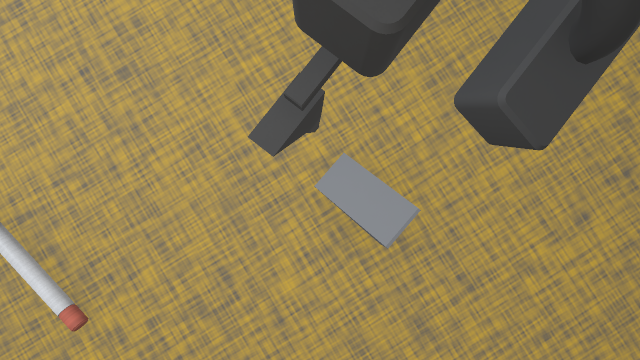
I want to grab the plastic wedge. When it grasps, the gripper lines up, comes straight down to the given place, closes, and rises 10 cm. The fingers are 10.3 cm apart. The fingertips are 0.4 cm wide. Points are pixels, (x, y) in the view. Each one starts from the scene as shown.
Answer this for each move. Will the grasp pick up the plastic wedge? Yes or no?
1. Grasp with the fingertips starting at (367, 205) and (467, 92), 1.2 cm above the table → No
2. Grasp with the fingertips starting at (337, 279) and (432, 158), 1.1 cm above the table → Yes
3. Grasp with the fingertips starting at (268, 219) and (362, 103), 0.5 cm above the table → No
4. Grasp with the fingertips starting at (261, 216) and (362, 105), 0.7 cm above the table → No
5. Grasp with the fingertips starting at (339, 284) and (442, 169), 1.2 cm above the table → Yes
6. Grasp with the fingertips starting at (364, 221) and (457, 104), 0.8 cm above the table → No
